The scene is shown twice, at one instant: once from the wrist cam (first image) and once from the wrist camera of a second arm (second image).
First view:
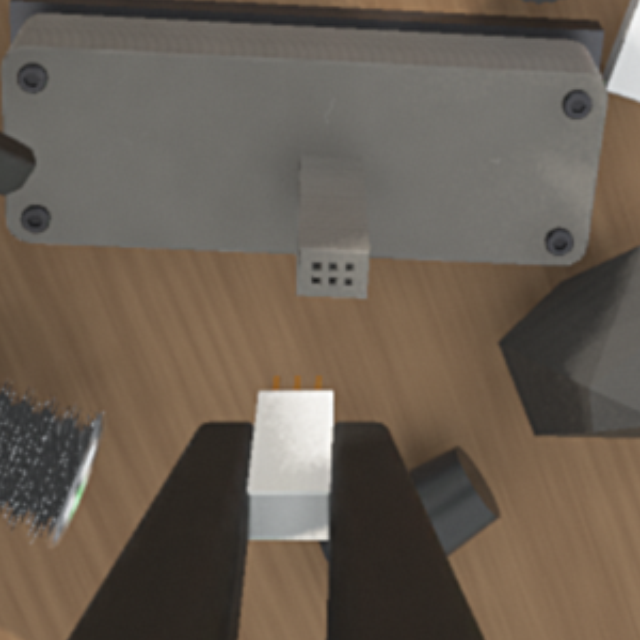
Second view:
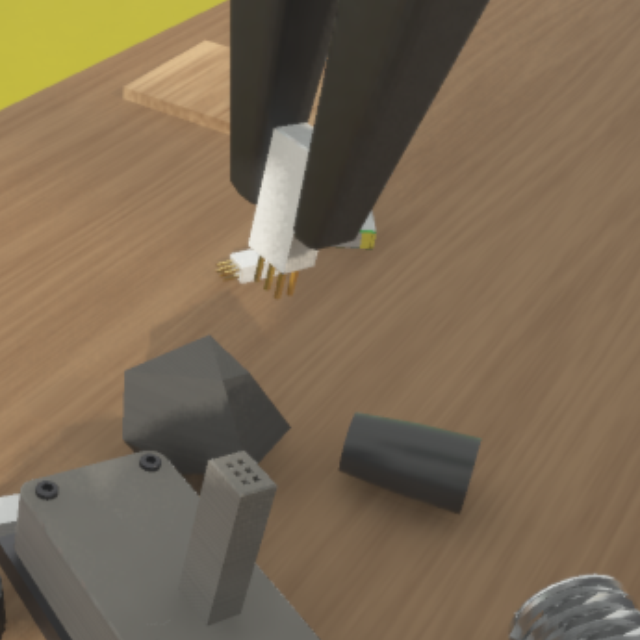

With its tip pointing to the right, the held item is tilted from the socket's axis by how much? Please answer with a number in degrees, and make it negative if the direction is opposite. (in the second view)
0
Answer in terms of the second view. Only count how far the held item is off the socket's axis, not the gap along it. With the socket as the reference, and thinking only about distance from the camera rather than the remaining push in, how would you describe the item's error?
Closer to the camera than the target
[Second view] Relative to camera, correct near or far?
Far
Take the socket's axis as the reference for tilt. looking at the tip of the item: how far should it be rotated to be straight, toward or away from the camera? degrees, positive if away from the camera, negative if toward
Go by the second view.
-2°
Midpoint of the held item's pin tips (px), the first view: (297, 387)
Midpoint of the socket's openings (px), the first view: (332, 274)
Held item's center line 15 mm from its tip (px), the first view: (292, 459)
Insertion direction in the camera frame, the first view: [-0.03, -0.37, 0.93]
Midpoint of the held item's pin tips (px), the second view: (273, 287)
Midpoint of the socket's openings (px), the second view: (243, 471)
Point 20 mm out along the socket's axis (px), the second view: (265, 385)
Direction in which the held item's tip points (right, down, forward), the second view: [-0.16, 0.78, 0.61]
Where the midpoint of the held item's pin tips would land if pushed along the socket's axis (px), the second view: (219, 501)
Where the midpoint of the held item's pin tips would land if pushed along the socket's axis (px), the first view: (301, 221)
